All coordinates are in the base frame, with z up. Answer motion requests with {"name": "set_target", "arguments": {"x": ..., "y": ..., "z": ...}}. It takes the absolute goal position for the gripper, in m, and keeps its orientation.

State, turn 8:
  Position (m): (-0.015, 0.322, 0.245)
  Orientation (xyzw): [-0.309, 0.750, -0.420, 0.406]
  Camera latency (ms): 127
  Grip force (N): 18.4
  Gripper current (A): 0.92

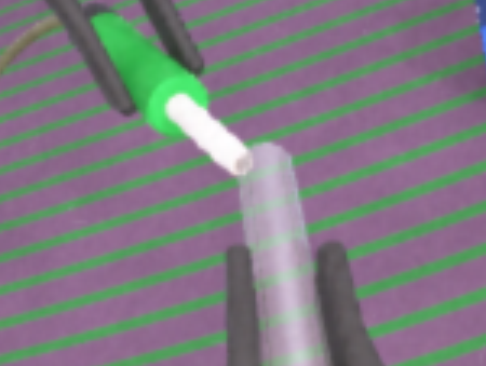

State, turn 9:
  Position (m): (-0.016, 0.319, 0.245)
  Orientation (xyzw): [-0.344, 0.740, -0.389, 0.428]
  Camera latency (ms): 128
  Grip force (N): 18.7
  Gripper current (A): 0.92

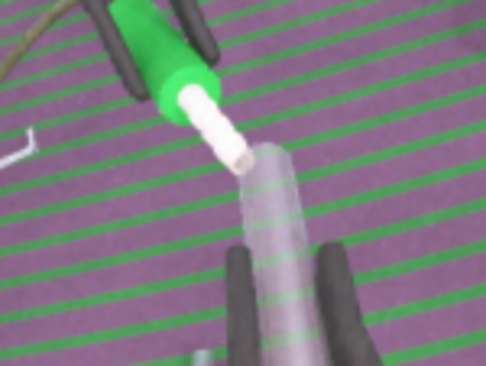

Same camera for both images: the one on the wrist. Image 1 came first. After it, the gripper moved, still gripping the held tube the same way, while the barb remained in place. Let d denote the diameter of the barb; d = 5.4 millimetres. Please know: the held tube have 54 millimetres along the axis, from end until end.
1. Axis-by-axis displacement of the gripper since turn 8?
(-0.001, -0.003, 0.000)
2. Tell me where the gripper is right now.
(-0.016, 0.319, 0.245)
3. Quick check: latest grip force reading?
18.7 N
